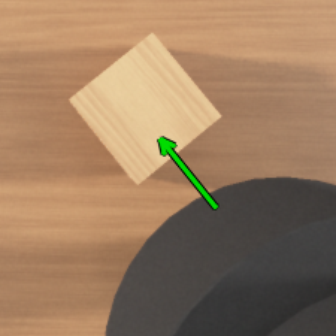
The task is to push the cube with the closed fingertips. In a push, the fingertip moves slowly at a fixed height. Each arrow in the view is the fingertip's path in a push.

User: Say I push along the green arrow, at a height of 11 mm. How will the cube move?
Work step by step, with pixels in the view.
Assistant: The push goes from (215, 206) to (161, 140).
In the view, it goes mostly up.
The center of mass is at (139, 108).
The push's line passes through the center of mass.
Pushing up, through the center of mass, slides it with almost no turn.
Answer: It slides along with almost no turn.
